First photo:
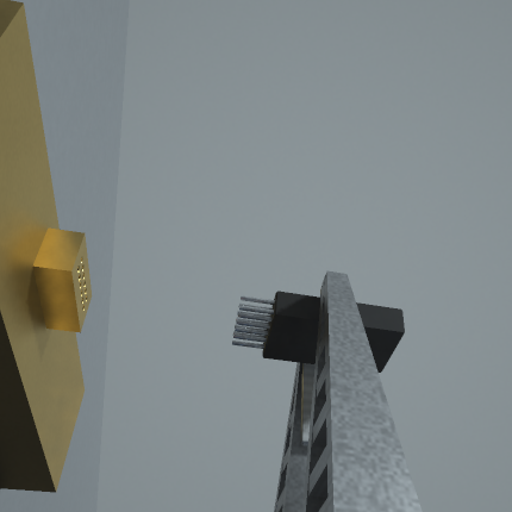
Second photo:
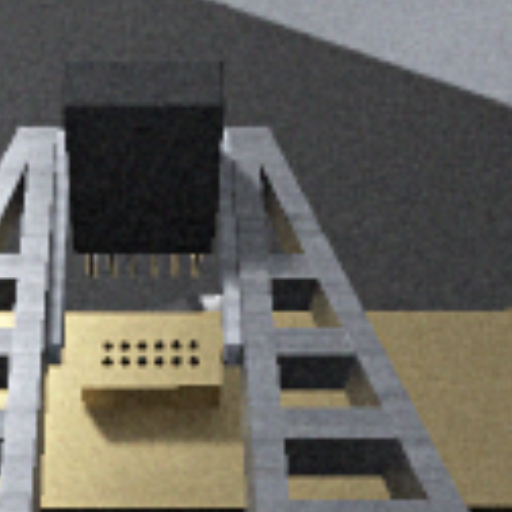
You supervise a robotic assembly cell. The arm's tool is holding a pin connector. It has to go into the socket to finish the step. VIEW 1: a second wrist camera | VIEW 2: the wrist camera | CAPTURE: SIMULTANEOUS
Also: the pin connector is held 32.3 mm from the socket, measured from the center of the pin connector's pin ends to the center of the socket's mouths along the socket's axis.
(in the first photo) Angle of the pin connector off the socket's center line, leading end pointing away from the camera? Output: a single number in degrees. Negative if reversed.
0
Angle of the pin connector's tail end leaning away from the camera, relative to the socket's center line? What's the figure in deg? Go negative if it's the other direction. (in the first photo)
0
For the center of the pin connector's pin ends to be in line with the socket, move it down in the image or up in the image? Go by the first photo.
up
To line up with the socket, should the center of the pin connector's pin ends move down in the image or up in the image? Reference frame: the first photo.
up
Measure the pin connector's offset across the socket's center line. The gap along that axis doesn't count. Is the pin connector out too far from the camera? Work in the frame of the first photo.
No
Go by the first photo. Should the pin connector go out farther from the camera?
Yes
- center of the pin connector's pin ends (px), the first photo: (236, 320)
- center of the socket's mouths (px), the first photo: (82, 284)
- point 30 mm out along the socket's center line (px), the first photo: (227, 303)
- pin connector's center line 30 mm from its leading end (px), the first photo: (372, 339)
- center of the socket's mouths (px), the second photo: (150, 353)
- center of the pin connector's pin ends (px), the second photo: (143, 264)
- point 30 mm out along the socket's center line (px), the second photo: (148, 241)
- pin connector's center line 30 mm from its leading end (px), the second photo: (143, 111)
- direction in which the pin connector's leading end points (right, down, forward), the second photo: [0.00, 0.64, 0.76]
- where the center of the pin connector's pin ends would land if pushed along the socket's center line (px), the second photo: (146, 384)
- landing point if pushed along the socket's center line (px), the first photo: (76, 301)
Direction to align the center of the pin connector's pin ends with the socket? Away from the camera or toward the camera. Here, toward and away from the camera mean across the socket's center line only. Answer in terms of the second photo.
away
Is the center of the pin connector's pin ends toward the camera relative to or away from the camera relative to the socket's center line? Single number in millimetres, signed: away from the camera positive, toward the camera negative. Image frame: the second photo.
-4.9
